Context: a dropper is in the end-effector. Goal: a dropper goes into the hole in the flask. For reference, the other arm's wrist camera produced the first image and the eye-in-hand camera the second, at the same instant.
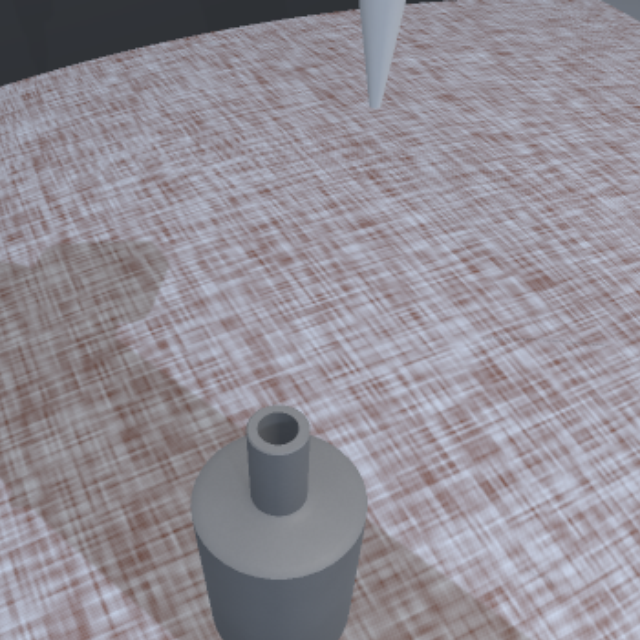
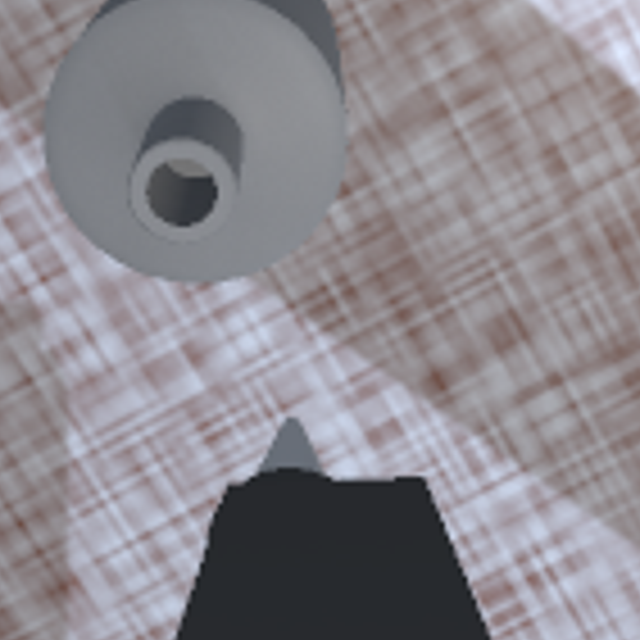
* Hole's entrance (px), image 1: (278, 428)
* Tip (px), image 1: (374, 106)
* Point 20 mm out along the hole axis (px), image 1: (277, 367)
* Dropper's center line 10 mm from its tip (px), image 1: (379, 45)
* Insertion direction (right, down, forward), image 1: [0.00, 0.54, 0.84]
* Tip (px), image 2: (292, 427)
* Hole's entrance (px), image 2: (181, 192)
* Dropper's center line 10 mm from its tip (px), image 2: (291, 467)
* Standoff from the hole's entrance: 78.6 mm
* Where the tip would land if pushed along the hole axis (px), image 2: (295, 184)
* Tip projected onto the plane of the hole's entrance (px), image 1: (345, 427)
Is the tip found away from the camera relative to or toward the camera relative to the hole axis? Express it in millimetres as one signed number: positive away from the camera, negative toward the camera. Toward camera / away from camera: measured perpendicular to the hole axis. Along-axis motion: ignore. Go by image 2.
-3.3
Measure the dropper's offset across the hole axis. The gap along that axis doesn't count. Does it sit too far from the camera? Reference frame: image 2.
No.
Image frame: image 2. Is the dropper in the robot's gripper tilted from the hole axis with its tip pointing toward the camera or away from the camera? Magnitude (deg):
Away, 5°
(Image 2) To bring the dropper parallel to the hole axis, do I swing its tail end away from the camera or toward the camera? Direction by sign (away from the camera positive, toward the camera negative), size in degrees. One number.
5
